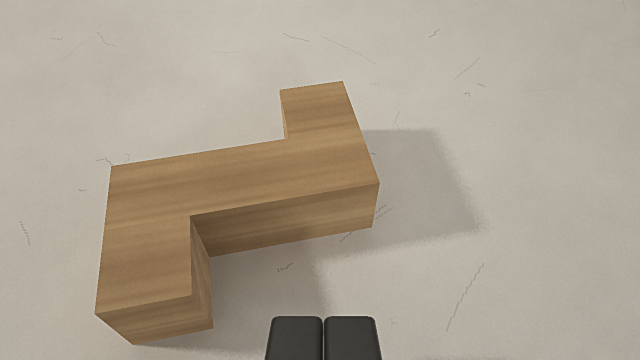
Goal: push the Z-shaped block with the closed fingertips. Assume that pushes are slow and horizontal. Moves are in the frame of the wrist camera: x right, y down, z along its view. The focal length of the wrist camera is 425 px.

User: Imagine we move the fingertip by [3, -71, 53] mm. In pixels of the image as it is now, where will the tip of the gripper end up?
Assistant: [330, 103]

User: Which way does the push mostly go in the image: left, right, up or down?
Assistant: up

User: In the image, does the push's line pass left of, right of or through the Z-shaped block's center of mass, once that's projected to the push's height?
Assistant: Right of it

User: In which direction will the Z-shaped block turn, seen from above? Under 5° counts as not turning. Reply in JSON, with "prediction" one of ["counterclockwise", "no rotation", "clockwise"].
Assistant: {"prediction": "counterclockwise"}

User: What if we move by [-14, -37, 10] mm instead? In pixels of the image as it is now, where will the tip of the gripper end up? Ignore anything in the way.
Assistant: [273, 197]
